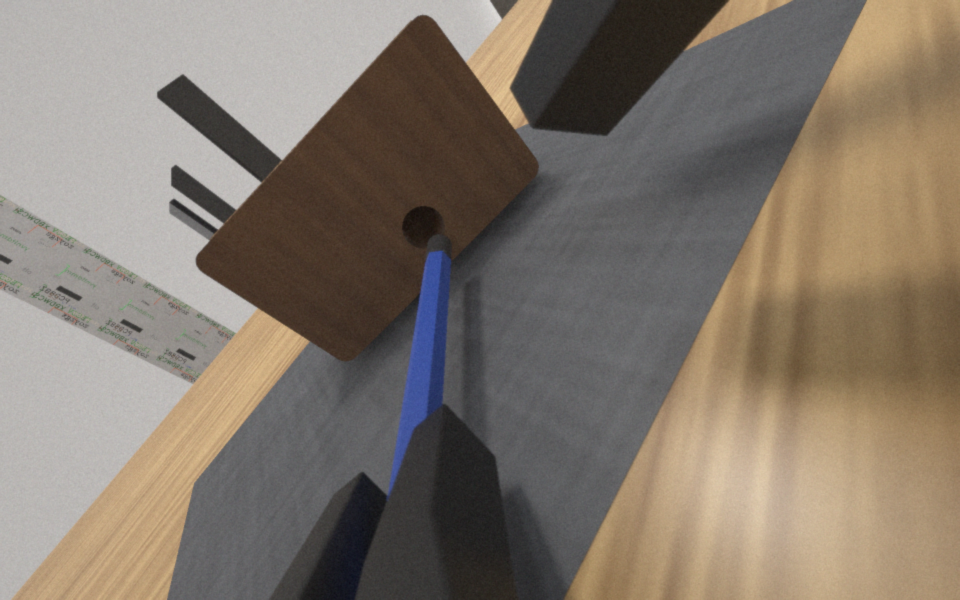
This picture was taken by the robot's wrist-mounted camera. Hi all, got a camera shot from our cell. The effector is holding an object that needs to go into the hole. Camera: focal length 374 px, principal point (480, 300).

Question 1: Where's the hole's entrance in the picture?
(423, 227)
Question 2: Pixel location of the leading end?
(440, 244)
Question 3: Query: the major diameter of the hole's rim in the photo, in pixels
43
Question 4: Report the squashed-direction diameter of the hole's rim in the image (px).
42
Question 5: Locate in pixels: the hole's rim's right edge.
(444, 226)
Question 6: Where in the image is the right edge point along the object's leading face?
(449, 244)
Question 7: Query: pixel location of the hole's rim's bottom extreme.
(425, 248)
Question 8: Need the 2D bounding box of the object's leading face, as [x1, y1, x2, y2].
[430, 235, 449, 251]
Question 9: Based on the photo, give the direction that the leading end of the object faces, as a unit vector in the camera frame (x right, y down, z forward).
[-0.03, -0.61, 0.79]
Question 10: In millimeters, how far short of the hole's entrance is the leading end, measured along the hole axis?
Hard to tell when looking along the axis: roughly 5 to 20 mm. A side view would help.
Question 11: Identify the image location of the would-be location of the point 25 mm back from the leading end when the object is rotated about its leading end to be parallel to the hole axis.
(457, 267)
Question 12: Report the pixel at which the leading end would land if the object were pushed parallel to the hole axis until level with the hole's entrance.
(432, 233)
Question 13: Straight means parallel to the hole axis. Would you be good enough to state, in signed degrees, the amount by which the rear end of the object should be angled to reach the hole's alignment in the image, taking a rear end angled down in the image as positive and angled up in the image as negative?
-14°
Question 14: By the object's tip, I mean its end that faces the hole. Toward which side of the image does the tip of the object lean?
Right
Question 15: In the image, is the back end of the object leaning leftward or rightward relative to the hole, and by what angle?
Leftward, 14°
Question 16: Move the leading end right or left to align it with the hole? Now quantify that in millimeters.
3 mm left
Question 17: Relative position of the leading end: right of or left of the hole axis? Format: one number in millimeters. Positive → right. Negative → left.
3
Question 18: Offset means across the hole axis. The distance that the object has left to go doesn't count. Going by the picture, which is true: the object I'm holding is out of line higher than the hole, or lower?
lower
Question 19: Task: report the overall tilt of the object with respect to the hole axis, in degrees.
20
